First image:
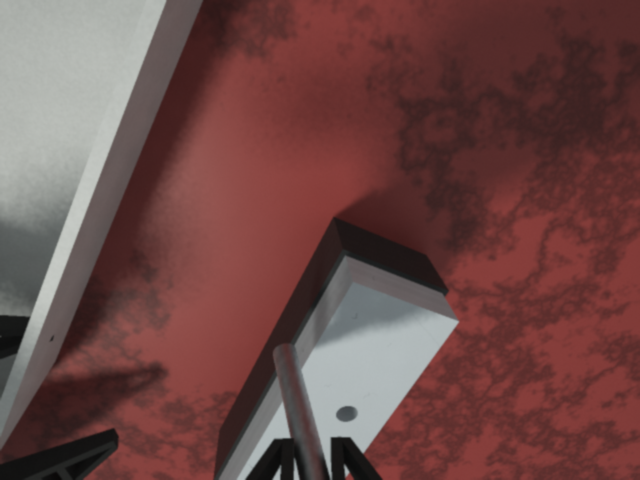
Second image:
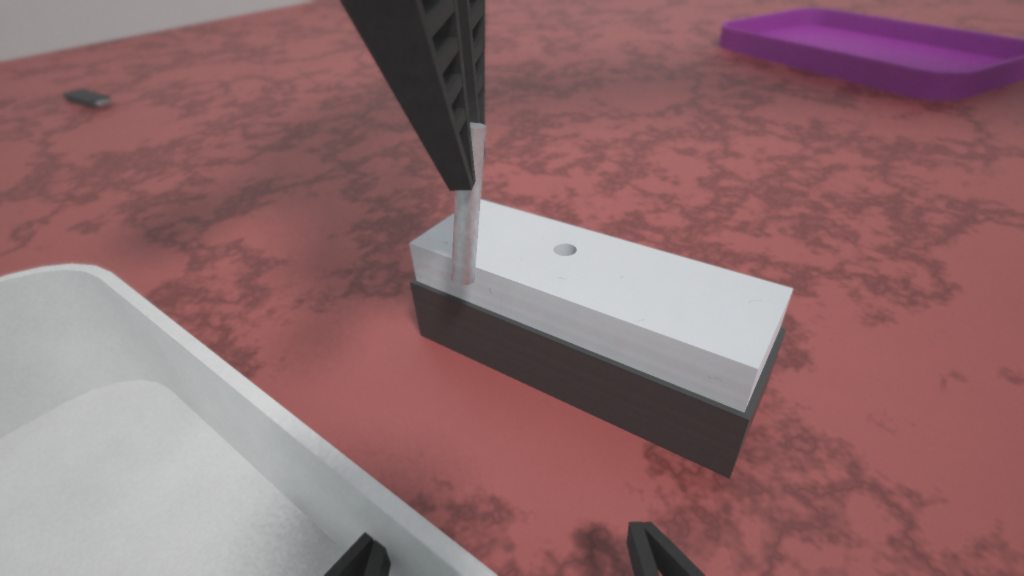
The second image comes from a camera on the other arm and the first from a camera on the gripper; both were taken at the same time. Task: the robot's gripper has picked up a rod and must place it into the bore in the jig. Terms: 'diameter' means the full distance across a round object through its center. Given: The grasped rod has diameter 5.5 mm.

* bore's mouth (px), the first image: (347, 413)
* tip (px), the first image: (284, 351)
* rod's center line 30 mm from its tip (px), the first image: (314, 475)
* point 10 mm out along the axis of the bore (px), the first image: (353, 446)
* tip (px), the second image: (462, 279)
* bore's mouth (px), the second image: (565, 249)
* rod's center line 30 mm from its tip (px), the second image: (470, 149)
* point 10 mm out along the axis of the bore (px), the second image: (565, 214)
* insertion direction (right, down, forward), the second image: [0.04, 0.80, 0.60]
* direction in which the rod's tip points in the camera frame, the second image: [-0.10, 0.86, 0.49]
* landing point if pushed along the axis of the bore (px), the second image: (463, 281)
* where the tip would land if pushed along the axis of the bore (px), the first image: (284, 349)
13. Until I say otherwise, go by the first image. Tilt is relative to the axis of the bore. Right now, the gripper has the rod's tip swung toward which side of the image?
Left
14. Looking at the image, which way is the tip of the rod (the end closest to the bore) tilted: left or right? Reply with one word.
left
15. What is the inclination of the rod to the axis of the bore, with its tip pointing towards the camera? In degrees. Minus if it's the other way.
+8
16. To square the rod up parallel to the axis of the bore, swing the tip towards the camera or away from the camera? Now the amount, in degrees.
away, 8°
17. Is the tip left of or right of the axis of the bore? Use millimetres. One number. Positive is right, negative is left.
-13.4
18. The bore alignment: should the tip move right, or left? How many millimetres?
right, 13.4 mm
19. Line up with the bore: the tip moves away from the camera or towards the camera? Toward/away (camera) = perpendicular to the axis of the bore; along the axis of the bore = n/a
away
